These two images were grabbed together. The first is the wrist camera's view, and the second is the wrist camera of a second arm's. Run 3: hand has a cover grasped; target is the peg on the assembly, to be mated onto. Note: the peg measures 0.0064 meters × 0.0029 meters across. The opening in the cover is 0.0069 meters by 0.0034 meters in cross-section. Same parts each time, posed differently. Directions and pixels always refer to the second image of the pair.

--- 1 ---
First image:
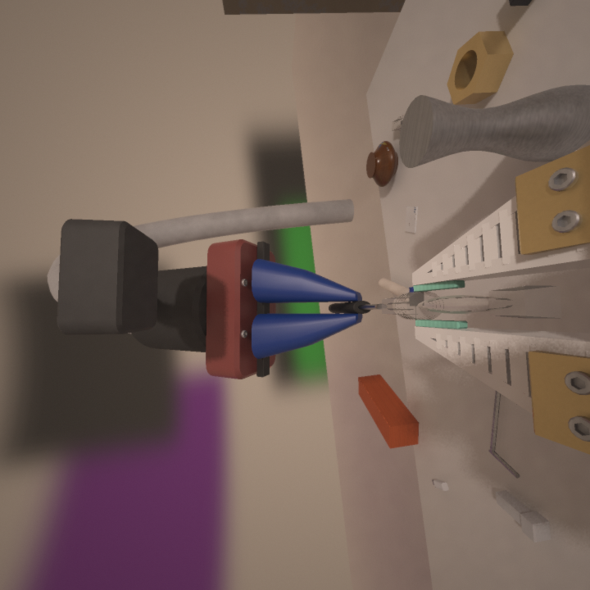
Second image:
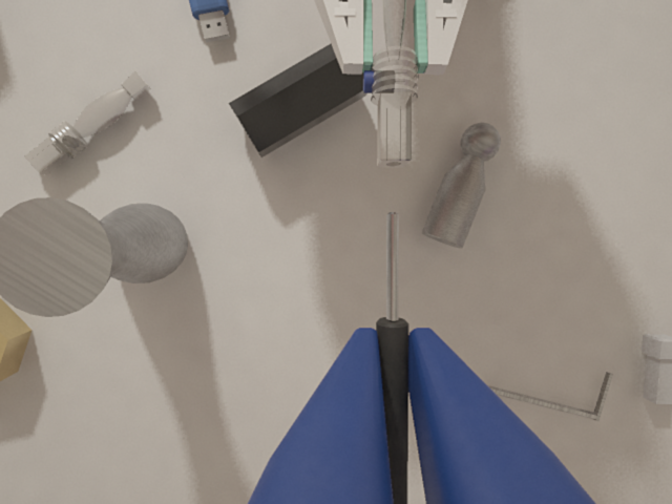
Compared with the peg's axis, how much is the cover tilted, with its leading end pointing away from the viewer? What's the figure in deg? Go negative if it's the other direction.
0
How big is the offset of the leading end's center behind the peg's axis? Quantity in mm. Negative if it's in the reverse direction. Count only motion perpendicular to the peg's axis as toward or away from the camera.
0.1
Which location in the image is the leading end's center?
(393, 164)
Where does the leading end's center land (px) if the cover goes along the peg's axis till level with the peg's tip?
(393, 212)
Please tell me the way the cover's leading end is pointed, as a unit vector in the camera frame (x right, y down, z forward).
[0.00, 1.00, 0.03]

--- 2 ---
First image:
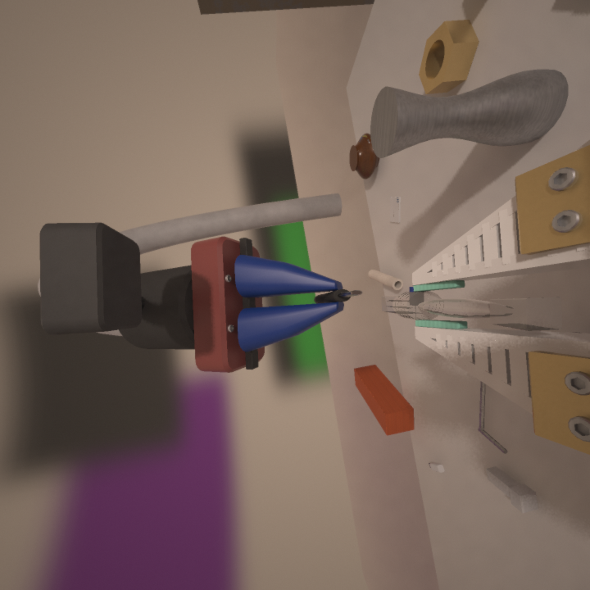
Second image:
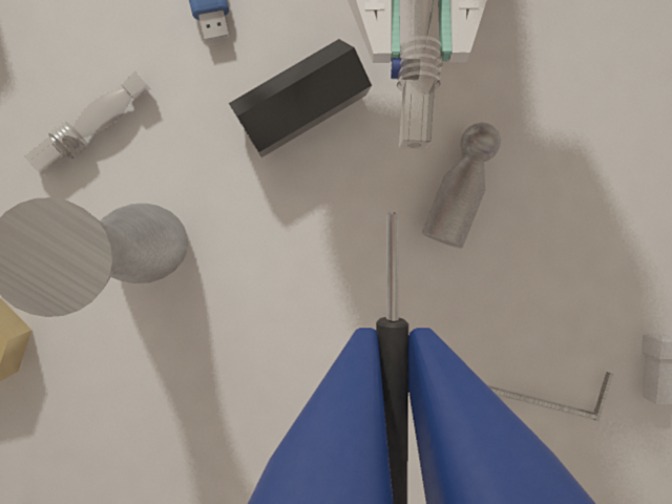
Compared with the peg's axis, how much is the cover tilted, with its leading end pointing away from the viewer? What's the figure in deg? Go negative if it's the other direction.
0
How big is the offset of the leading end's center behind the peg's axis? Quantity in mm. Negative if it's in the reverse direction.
10.5
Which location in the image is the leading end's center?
(414, 145)
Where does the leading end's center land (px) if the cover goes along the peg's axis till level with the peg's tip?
(414, 214)
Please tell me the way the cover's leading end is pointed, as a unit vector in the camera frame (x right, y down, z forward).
[-0.06, 1.00, 0.03]

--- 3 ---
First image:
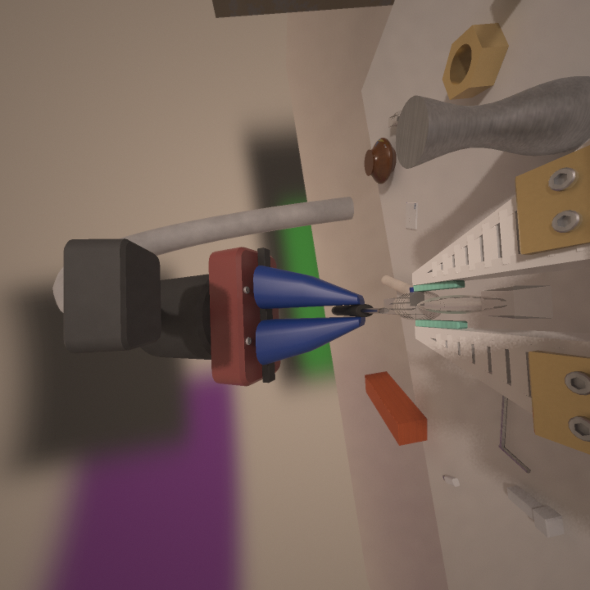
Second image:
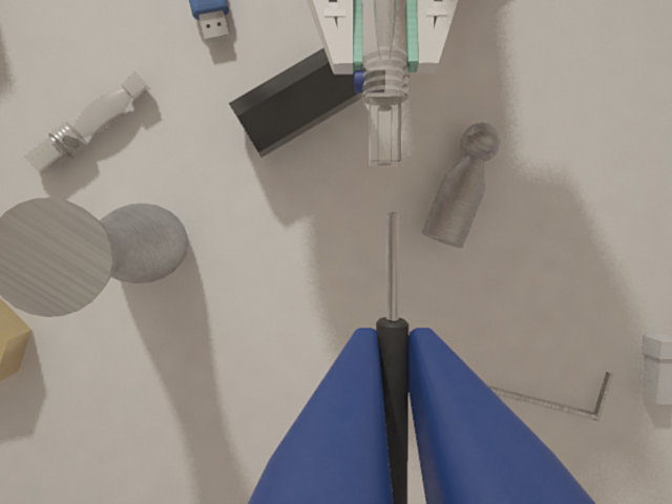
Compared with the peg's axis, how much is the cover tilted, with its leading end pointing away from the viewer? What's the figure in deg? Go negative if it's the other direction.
2
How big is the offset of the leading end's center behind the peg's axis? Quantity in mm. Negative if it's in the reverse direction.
0.2
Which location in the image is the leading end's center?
(384, 164)
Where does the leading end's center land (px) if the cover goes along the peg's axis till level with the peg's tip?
(384, 212)
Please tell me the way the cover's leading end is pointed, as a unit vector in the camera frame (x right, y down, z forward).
[0.00, 1.00, 0.06]

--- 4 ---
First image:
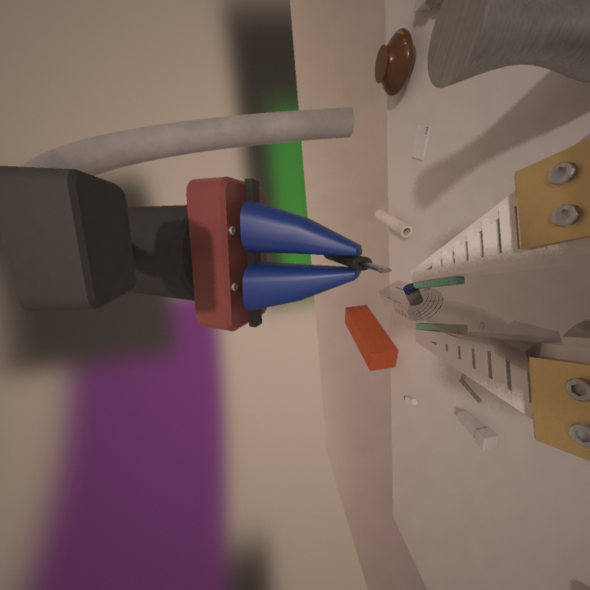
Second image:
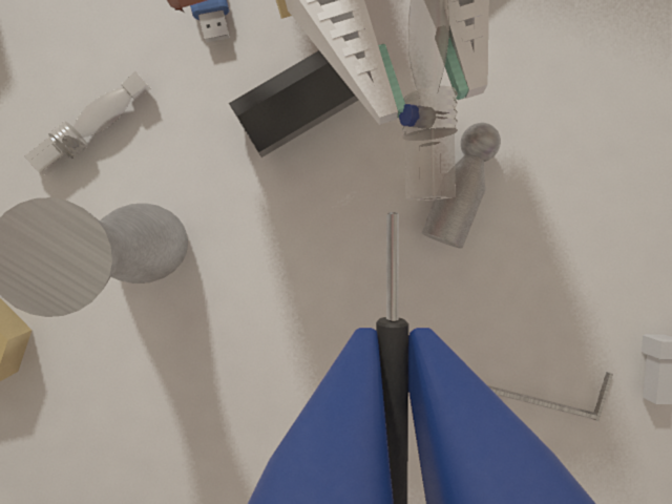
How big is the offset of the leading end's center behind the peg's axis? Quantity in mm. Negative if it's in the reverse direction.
3.2
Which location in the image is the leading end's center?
(430, 198)
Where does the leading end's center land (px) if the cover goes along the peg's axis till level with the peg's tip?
(430, 212)
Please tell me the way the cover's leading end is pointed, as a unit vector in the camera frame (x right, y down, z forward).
[0.02, 1.00, 0.03]

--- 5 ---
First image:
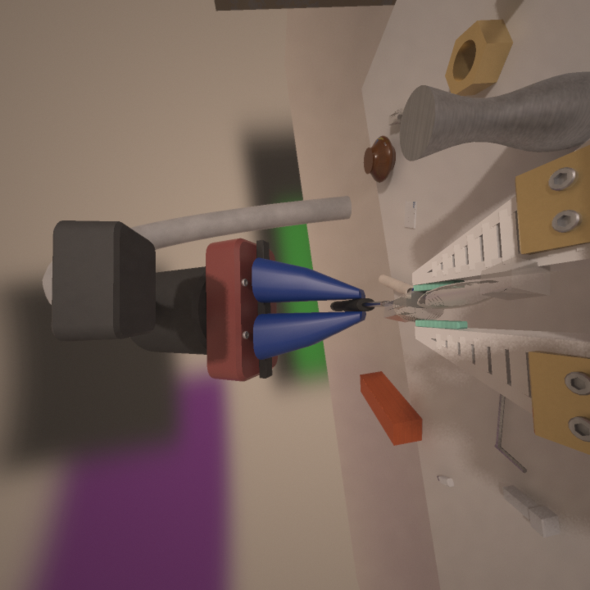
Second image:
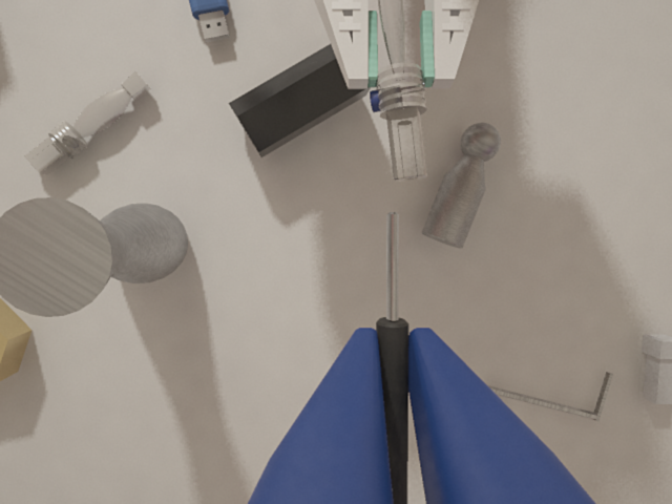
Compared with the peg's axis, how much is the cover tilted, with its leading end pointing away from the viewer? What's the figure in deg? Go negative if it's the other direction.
3
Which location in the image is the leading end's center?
(410, 178)
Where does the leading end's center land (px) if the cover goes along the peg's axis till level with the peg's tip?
(410, 212)
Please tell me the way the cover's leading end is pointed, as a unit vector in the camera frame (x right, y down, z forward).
[0.13, 0.99, 0.07]
